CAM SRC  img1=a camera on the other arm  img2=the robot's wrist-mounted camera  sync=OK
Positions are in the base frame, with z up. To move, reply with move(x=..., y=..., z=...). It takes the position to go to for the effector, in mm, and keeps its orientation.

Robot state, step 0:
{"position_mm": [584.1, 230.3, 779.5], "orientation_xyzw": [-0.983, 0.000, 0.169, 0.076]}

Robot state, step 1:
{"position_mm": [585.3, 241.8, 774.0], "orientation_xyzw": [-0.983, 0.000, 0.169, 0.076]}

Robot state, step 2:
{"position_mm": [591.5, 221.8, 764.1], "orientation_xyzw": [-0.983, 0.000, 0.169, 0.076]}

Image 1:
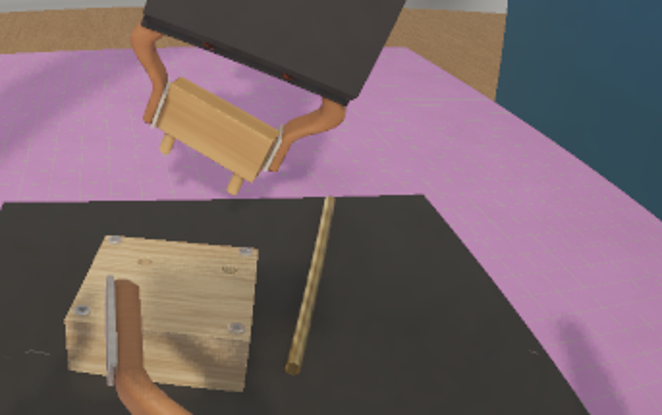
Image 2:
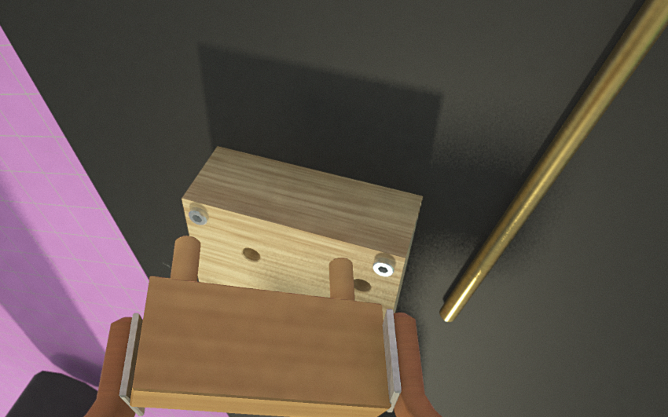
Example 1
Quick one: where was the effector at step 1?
[585.3, 241.8, 774.0]

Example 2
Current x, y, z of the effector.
[591.5, 221.8, 764.1]

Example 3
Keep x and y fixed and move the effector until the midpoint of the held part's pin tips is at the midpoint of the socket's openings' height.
move(x=591.5, y=221.8, z=737.3)
